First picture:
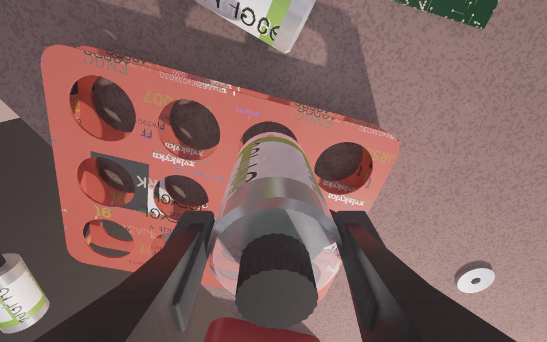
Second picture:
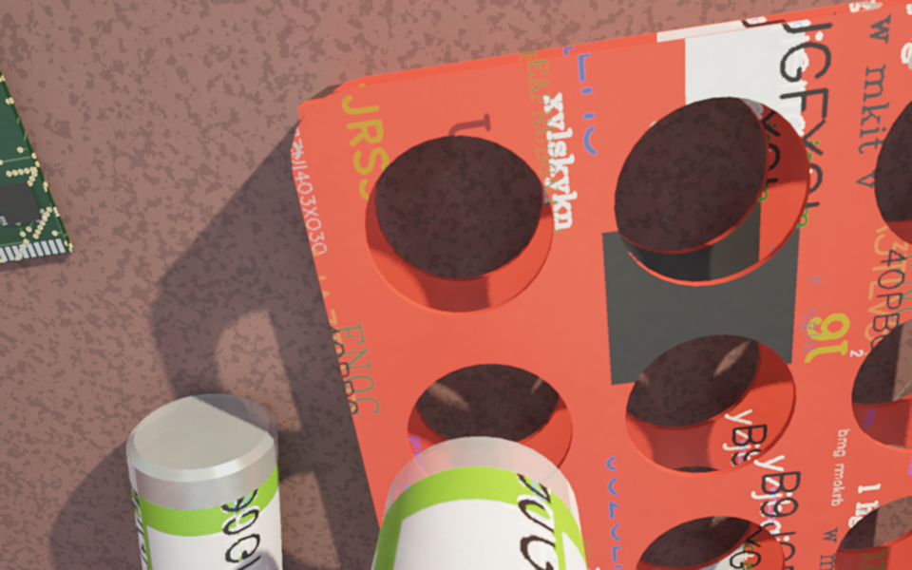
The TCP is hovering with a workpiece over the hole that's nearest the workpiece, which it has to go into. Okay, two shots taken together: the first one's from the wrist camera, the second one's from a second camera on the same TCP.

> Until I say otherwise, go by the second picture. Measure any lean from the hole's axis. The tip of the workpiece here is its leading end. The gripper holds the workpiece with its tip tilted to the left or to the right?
The tip is tilted to the right.
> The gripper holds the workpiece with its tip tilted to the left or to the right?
The tip is tilted to the right.
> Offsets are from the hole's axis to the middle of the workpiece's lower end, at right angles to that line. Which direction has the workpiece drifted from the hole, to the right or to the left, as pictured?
It has drifted to the left.
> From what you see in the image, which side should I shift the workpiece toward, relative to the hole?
The right
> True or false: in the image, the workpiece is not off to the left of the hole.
False
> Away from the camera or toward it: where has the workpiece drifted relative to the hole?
Toward it
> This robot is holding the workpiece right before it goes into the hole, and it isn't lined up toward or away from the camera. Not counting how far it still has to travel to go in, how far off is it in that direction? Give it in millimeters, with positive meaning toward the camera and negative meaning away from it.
+1 mm
